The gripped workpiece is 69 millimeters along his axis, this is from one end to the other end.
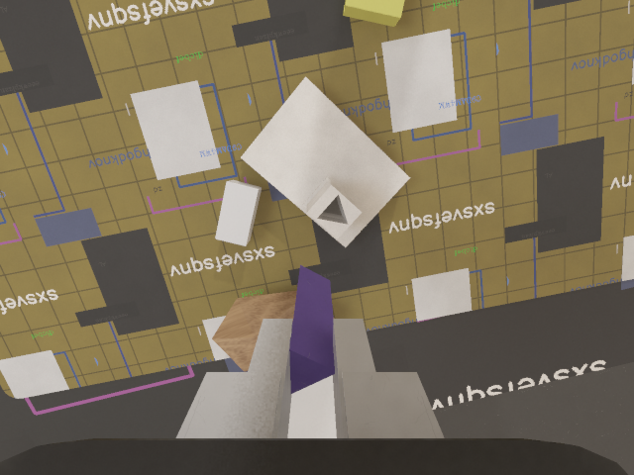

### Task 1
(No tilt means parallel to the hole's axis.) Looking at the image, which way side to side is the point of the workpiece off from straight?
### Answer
Right
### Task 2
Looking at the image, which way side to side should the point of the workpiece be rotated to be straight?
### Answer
Left
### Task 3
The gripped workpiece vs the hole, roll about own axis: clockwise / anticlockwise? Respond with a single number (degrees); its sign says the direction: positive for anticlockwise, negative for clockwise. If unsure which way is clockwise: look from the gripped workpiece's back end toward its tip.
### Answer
+41.5
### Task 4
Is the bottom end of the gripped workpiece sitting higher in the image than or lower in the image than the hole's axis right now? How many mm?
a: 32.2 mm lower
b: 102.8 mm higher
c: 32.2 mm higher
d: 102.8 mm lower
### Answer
a
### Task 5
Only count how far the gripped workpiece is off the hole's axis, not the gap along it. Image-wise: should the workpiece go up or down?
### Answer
Up
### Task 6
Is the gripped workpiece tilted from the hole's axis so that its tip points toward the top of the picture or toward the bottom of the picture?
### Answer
Up
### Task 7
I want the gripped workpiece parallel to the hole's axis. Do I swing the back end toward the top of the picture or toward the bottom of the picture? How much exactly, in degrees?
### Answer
Up, 4.5°
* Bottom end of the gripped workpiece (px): (310, 280)
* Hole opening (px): (334, 212)
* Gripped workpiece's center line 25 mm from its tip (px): (309, 304)
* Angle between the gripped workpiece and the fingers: 0.0°
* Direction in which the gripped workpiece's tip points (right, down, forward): [0.00, -0.32, 0.95]
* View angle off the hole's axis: 10.8°
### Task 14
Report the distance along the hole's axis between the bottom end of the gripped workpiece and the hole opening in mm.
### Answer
Hard to tell from nearly end-on: roughly 23 to 43 mm. A side view would settle it.
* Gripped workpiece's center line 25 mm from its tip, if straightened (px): (311, 300)
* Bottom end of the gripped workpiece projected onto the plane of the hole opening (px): (309, 262)
